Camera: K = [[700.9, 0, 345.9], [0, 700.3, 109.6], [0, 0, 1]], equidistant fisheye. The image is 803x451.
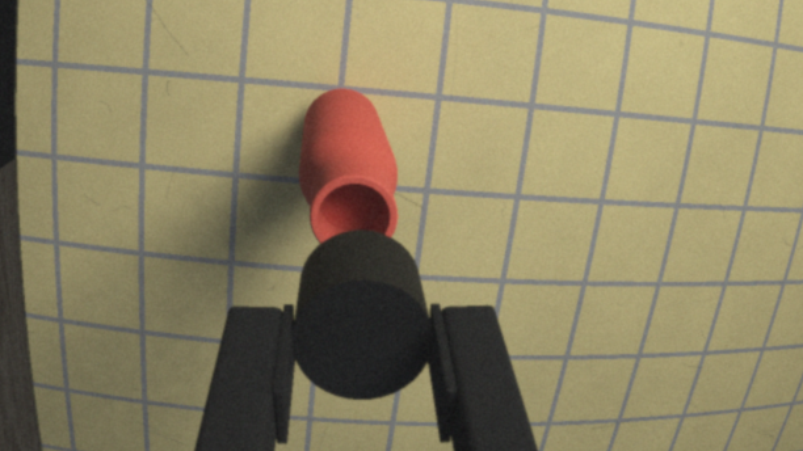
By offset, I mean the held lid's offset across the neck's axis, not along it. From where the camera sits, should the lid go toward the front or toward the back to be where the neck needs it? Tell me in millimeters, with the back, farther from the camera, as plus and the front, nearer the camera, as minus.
-4.8 mm
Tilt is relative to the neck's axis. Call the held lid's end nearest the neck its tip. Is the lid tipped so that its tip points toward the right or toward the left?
Its tip points toward the right.
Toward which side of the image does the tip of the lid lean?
Right
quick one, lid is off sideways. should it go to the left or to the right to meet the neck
to the right
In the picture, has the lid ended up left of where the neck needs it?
Yes
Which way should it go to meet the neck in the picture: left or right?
Right
